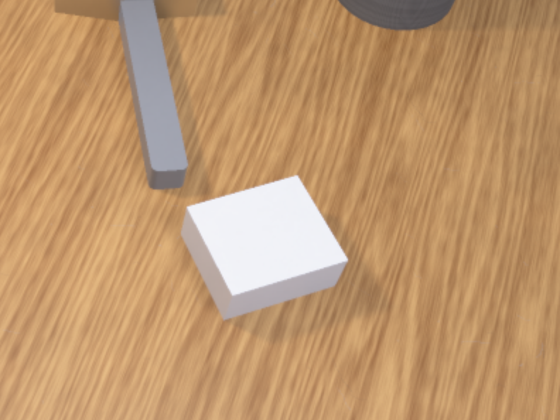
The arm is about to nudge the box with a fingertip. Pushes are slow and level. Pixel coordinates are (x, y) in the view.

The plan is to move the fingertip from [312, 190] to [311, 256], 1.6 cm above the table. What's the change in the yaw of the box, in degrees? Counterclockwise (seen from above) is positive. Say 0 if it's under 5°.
-17
